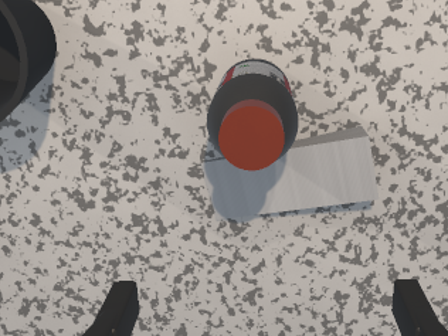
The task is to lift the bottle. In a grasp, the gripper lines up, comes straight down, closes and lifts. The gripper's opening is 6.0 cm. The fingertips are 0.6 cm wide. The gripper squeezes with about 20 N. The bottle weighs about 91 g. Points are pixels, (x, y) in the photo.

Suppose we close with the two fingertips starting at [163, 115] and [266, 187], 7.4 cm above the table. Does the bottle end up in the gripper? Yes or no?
No
